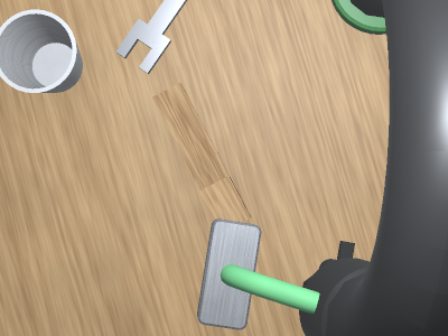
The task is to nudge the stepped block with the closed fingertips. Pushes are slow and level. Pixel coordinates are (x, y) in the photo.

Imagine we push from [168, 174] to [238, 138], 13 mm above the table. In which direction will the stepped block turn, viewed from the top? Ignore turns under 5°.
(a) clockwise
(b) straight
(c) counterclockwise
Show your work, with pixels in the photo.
In the photo, it goes mostly right.
The center of mass is at [210, 175].
The push's line passes above the center of mass.
Pushing right, above the center of mass, turns it clockwise.
Answer: a
